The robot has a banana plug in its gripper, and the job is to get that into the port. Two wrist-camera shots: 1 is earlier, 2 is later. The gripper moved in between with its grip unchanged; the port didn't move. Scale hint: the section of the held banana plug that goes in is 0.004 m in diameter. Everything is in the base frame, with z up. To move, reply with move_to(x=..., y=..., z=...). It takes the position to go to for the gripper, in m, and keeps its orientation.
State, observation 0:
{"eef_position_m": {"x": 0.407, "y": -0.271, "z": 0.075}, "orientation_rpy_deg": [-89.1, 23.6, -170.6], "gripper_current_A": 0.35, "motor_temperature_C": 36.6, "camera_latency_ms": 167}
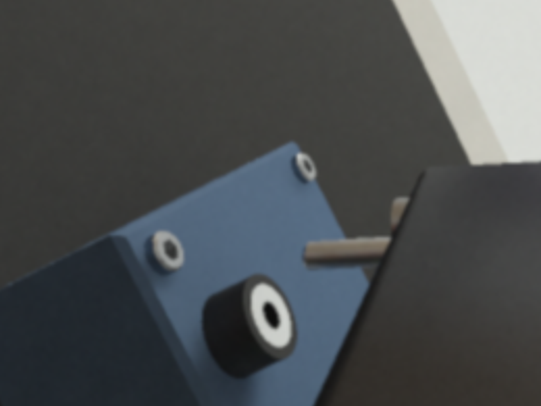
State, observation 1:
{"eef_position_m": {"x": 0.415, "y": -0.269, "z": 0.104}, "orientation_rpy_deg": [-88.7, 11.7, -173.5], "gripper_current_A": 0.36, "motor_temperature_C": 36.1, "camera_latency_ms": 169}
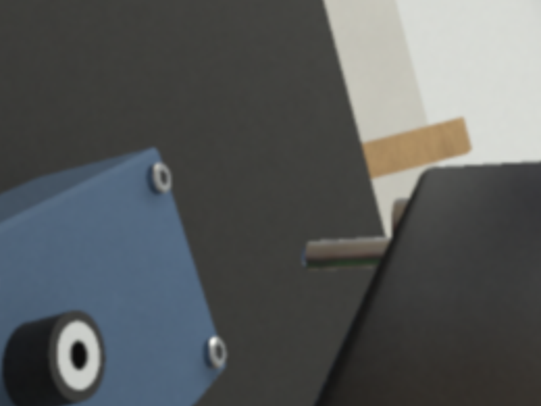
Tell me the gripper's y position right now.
-0.269
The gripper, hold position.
move_to(x=0.415, y=-0.269, z=0.104)
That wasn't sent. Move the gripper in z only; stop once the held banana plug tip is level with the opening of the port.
move_to(x=0.415, y=-0.269, z=0.069)
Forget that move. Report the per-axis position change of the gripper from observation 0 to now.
{"x": 0.008, "y": 0.002, "z": 0.029}
